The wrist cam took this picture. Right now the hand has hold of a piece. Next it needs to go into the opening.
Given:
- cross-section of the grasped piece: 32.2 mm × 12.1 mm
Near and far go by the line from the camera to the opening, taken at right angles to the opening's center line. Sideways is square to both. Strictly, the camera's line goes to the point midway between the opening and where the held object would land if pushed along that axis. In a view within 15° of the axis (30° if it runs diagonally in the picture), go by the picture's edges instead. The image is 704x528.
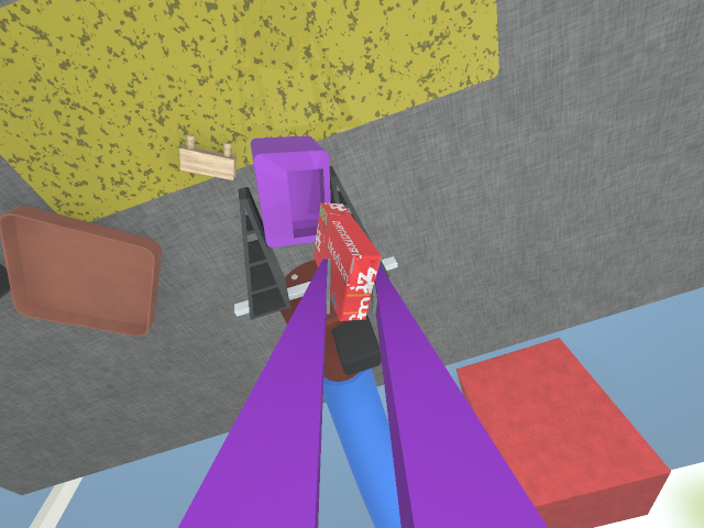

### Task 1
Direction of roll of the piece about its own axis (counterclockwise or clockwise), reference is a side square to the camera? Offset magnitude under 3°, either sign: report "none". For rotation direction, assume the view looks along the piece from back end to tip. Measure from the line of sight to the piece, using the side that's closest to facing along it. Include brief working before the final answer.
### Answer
Across its tip, its midline runs from [318, 230] to [336, 230]
Square to the camera, that would run from [318, 234] to [335, 225]
So it's rolled about 34° clockwise
So: Clockwise
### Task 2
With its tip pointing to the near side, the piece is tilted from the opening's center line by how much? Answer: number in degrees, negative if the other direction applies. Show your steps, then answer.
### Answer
Tip at [327, 230]
50 mm back along its center line: [354, 279]
If it were straight, that would be at [354, 279]
The difference has a component of 0.0 px to the far side
At about 1.81 px/mm, that's 0.0 / 1.81 = 0.0 mm
Its back end leans asin(0.0 / 50) = 0° that way
So: 0
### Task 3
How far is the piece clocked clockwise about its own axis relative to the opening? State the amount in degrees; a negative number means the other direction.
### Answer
10
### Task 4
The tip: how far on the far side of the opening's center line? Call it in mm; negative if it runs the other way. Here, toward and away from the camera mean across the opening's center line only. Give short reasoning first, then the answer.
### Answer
Tip at [327, 230], opening at [307, 204]
Gap along the axis ≈ 16.2 mm
Pushed straight in, it lands at [321, 218]
Its miss has a component of 18.4 px to the far side
Scale that way ≈ 1.59 px/mm
Offset = 18.4 / 1.59 = 11.6 mm
So: 11.6
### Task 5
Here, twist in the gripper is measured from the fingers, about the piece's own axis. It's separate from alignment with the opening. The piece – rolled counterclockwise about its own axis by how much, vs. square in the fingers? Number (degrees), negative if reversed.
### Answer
-9
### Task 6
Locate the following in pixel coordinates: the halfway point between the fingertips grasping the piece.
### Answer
[349, 263]
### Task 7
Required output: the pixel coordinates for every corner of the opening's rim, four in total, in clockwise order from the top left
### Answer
[286, 171], [323, 168], [326, 233], [293, 238]
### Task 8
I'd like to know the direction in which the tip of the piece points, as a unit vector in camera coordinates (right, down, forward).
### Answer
[-0.31, -0.51, 0.80]
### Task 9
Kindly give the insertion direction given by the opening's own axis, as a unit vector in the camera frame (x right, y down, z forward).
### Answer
[-0.31, -0.51, 0.80]
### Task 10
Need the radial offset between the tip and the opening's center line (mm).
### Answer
12.0 mm
